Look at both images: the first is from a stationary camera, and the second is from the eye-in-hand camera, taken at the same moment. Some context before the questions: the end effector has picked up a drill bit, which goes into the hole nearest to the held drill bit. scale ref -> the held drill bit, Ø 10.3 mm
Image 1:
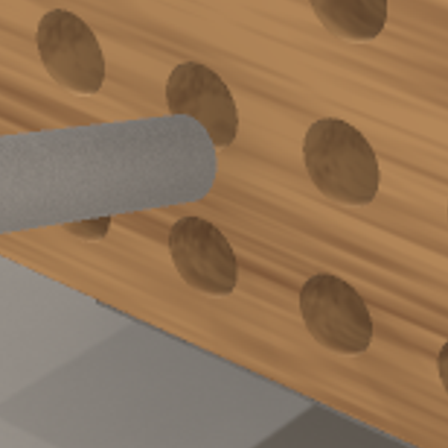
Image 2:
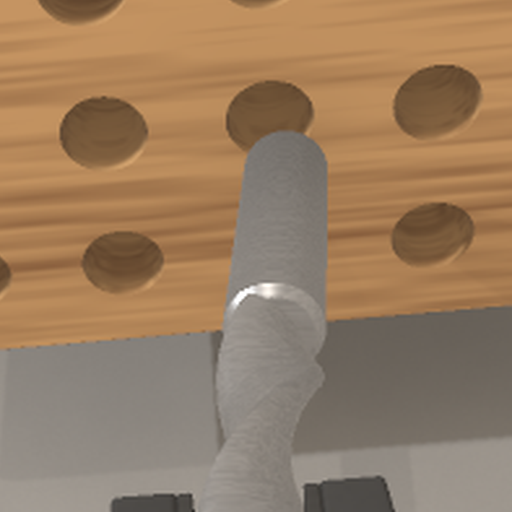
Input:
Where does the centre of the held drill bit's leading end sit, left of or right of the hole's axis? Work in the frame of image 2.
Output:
right
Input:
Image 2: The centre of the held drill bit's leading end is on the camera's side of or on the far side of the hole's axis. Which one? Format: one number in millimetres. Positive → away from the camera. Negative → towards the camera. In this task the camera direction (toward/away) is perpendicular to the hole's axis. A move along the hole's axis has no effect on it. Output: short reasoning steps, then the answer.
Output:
Image 2: leading end at (286, 167), hole at (270, 119)
Image 1: leading end at (191, 157), hole at (201, 106)
Let g be the gap along the axis, d the offset away from image 2's camera, and s the offset to the right in image 2
s ≈ 1.2 mm
In image 2 it looks 6.1 mm out along the axis: 0.56 g + 0.83 d = 6.1
In image 1 it looks 4.6 mm across the axis (down is positive): 0.83 d + 0.56 s = 4.6
Solving: g = 3.9 mm, d = 4.7 mm
So: 4.7
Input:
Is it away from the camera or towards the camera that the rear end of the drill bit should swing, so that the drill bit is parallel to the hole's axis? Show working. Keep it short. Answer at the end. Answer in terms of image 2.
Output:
If it were straight, the drill bit would be seen about 36° from end-on
It's seen about 22° from end-on
Its rear end leans 36 - 22 = 14° towards the camera, so its leading end points away from the camera
So: away
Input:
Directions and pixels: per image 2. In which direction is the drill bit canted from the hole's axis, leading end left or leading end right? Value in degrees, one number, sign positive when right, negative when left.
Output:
5
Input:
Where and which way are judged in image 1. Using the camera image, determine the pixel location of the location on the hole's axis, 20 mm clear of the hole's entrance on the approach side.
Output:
(85, 166)
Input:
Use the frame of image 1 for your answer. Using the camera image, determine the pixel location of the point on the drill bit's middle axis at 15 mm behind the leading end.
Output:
(96, 171)
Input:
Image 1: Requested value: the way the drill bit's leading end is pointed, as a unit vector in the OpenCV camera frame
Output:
[0.56, -0.23, 0.79]
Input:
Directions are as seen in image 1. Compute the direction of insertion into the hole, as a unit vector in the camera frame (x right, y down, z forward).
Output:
[0.52, -0.47, 0.71]
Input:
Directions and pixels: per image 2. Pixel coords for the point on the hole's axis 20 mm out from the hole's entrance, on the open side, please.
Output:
(283, 218)
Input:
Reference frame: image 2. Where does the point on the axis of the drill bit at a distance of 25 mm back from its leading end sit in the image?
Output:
(279, 255)
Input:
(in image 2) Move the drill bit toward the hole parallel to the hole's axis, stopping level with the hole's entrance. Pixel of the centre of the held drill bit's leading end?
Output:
(283, 149)
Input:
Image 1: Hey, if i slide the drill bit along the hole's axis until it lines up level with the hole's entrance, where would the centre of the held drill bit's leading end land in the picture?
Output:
(211, 146)
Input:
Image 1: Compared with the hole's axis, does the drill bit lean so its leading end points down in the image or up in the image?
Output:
down
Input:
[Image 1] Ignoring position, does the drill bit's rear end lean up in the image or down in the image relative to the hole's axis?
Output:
up
